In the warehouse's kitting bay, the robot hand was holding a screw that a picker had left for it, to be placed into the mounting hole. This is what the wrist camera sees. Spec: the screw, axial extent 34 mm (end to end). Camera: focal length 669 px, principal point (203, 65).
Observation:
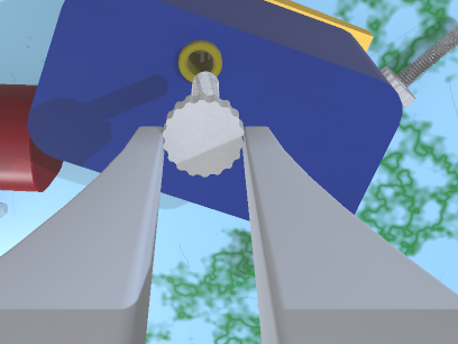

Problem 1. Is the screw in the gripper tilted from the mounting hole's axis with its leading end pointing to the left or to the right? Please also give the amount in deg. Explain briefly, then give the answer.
Leading end at (205, 83)
30 mm back along its center line: (203, 131)
If it were straight, that would be at (206, 140)
The difference has a component of 2.4 px to the left
At about 5.55 px/mm, that's 2.4 / 5.55 = 0.4 mm
Its tail end leans asin(0.4 / 30) = 1° that way, so its leading end points to the right
Final answer: 1° right
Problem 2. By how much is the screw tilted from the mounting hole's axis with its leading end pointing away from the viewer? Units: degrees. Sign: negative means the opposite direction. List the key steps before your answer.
If it were straight, the screw would be seen about 20° from end-on
It's seen about 17° from end-on
Its tail end leans 20 - 17 = 3° toward the viewer, so its leading end points away from the viewer
Final answer: 3
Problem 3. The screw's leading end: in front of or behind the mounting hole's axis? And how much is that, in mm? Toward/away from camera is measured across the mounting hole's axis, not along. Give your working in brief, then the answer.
Leading end at (205, 83), mounting hole at (200, 63)
Gap along the axis ≈ 13.4 mm
Pushed straight in, it lands at (205, 64)
Its miss has a component of 0.8 px away from the viewer
Scale that way ≈ 3.93 px/mm
Offset = 0.8 / 3.93 = 0.2 mm
Final answer: 0.2 mm behind
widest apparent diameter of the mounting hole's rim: 27 px
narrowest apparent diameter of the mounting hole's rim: 26 px
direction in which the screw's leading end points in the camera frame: [0.01, -0.26, 0.96]
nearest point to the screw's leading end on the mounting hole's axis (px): (200, 82)
